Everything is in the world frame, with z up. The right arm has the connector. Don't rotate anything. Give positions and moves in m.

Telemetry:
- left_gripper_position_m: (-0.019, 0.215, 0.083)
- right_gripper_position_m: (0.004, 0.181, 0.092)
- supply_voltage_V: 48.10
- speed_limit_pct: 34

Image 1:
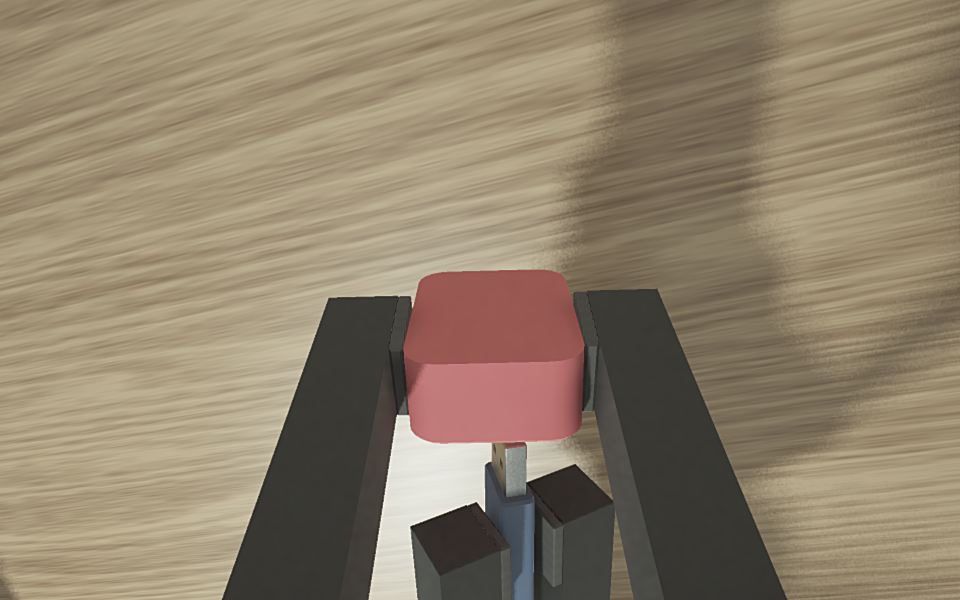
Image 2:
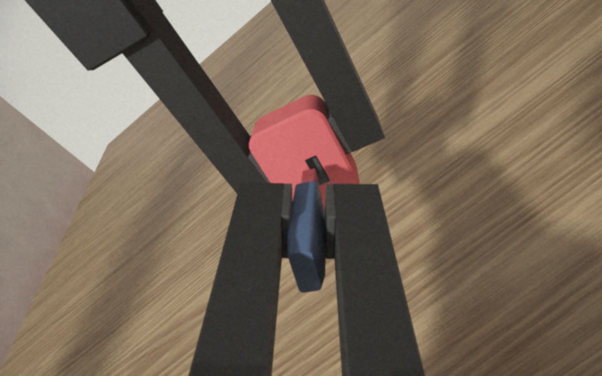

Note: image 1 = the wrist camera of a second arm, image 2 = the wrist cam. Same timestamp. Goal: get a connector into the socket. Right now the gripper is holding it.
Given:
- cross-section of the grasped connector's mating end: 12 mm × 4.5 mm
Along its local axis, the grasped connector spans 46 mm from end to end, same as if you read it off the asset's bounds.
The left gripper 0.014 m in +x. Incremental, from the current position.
(0.014, 0.000, 0.000)
